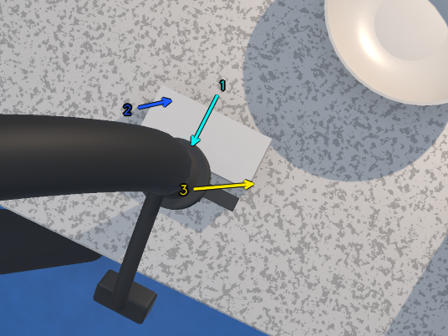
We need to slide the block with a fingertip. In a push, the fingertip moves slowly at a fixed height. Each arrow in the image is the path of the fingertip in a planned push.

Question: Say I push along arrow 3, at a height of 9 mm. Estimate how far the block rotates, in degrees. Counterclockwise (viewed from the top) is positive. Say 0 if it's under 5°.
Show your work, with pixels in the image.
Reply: The push goes from [194, 189] to [252, 184].
In the image, it goes mostly right.
The center of mass is at [205, 138].
The push's line passes below the center of mass.
Pushing right, below the center of mass, turns it counterclockwise.
Answer: 10
